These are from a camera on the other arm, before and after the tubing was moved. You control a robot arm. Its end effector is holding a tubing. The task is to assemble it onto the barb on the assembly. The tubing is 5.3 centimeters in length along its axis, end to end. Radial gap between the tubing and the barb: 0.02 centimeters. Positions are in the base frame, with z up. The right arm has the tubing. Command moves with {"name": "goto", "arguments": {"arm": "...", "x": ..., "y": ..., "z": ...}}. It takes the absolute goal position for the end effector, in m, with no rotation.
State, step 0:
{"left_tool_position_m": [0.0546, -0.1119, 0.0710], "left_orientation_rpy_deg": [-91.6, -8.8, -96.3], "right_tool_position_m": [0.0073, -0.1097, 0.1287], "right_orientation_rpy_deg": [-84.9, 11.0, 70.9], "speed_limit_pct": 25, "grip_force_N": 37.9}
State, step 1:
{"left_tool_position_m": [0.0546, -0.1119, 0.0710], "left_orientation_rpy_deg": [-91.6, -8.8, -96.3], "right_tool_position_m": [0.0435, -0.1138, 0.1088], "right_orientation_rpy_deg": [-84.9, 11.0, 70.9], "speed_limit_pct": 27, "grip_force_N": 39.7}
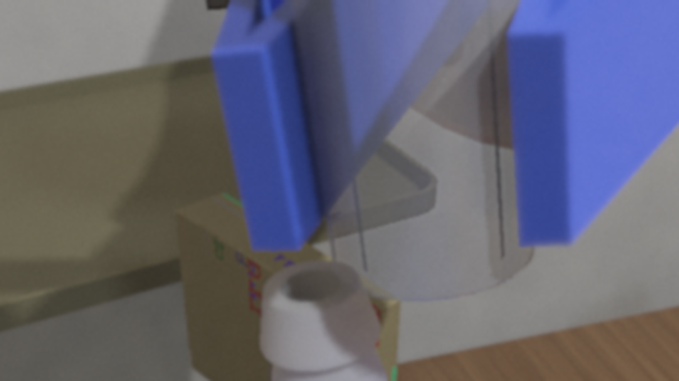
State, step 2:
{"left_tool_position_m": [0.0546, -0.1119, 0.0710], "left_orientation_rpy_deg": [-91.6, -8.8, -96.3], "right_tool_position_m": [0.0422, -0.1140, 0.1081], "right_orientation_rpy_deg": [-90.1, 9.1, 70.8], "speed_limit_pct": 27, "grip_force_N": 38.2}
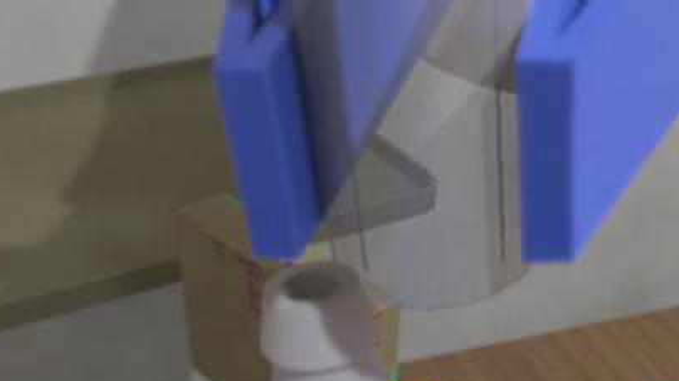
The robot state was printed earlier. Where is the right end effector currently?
[0.0422, -0.1140, 0.1081]
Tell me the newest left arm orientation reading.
[-91.6, -8.8, -96.3]
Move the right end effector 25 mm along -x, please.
{"name": "goto", "arguments": {"arm": "right", "x": 0.0172, "y": -0.1140, "z": 0.1081}}
